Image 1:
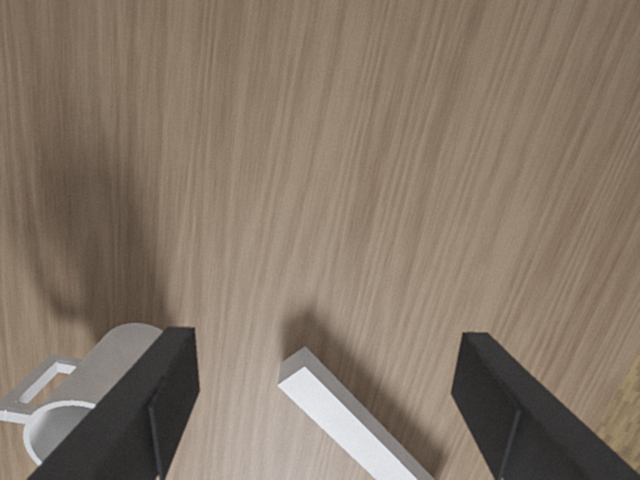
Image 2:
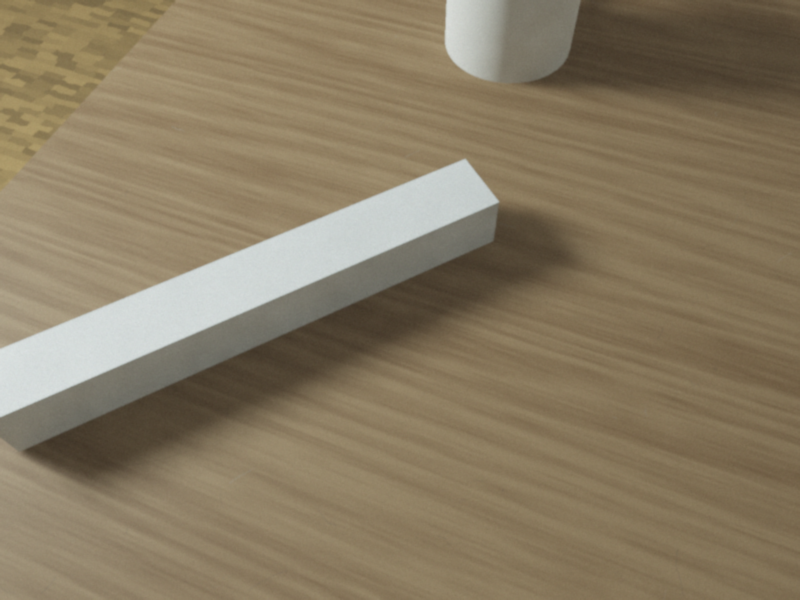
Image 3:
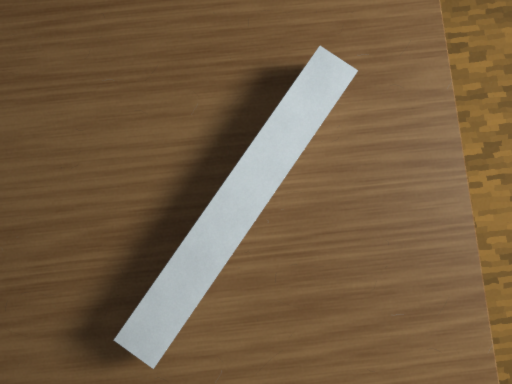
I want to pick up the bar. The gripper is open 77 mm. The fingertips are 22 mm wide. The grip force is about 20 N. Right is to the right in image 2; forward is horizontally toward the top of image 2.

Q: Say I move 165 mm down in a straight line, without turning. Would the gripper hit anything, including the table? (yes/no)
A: no
